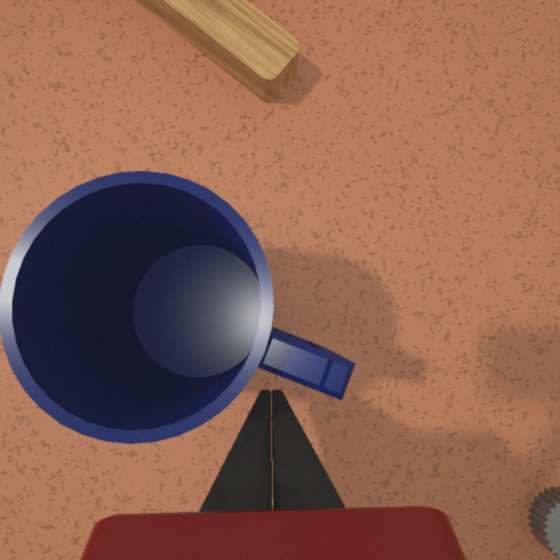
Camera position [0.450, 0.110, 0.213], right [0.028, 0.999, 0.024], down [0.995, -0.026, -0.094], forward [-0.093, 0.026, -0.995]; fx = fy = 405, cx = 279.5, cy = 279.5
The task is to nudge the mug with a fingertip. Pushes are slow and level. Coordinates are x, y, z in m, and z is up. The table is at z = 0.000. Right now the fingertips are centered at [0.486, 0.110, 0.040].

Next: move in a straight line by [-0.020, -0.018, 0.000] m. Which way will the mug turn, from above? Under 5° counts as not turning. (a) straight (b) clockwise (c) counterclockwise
a

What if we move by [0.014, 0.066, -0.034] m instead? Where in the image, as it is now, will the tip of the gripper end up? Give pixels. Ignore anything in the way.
[404, 415]

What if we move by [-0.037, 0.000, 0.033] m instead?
[268, 315]

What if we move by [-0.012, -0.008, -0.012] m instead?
[253, 373]

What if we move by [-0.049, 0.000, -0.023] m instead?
[268, 290]
